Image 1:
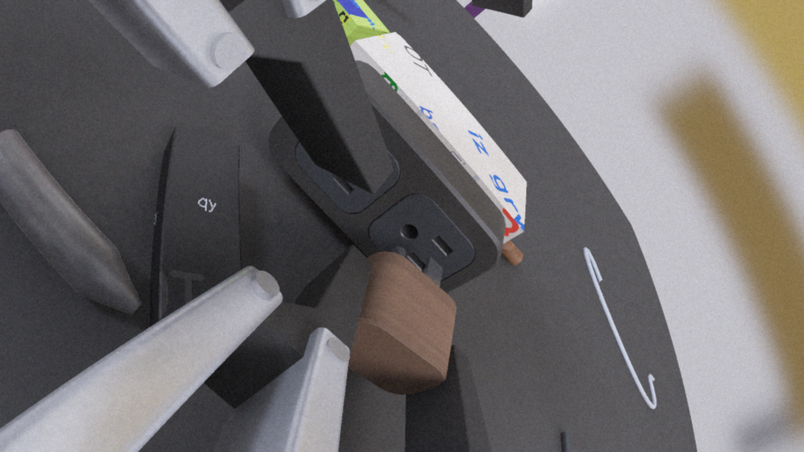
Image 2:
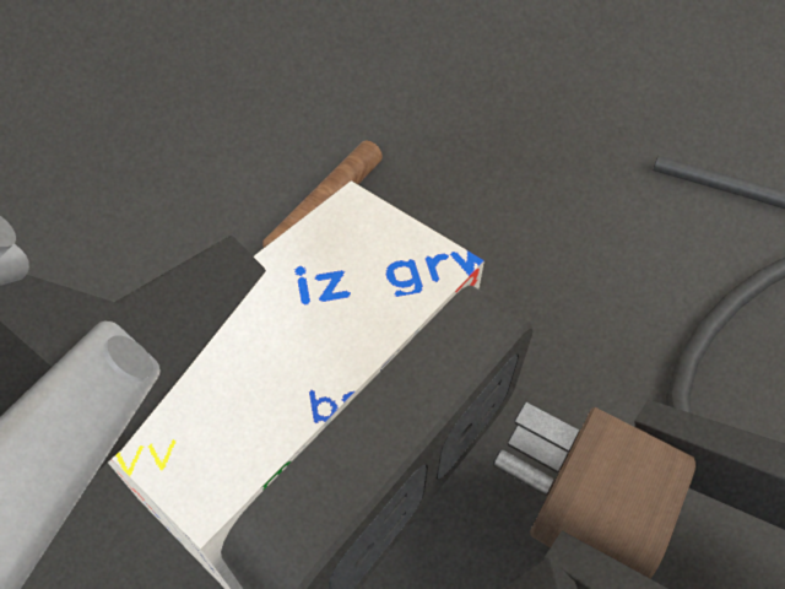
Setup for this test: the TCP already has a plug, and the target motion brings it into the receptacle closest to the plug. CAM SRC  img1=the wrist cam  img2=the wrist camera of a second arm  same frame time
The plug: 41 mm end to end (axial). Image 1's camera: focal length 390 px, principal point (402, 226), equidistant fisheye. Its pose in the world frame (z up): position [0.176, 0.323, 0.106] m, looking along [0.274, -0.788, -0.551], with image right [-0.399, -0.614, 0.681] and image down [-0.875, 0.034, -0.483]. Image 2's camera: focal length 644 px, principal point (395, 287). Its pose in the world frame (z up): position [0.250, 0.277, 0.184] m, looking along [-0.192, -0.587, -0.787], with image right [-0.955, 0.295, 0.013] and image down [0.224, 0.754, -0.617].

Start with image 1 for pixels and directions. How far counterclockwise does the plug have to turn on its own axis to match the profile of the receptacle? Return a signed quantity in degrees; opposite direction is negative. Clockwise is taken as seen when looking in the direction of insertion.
0
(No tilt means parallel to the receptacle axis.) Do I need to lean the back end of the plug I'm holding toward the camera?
Yes.
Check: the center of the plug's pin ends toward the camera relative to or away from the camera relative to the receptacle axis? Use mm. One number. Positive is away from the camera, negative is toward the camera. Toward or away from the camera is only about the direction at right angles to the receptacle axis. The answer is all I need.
2
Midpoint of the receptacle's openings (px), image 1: (420, 243)
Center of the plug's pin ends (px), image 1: (411, 261)
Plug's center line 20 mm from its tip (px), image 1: (399, 305)
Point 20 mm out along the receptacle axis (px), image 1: (403, 278)
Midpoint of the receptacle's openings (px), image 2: (477, 418)
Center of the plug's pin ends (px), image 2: (506, 438)
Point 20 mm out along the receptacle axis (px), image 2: (543, 465)
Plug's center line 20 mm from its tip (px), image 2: (579, 479)
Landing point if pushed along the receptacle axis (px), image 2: (478, 418)
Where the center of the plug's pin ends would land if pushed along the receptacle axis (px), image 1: (418, 247)
